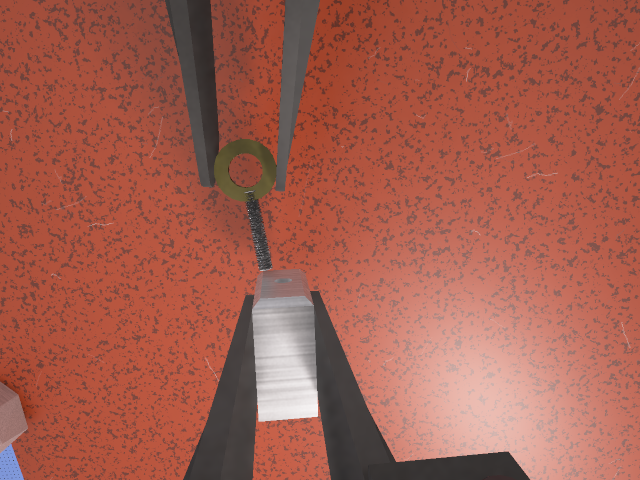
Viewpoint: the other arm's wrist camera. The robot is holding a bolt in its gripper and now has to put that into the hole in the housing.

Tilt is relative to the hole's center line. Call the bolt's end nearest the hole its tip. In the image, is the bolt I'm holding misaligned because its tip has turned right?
Yes
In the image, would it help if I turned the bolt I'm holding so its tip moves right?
No
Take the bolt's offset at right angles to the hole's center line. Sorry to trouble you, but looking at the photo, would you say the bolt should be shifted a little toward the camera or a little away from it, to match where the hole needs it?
toward
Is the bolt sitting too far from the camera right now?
Yes
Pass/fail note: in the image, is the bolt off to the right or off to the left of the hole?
Off to the left
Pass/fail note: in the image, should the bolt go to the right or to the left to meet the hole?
To the right
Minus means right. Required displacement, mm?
-5.4 mm
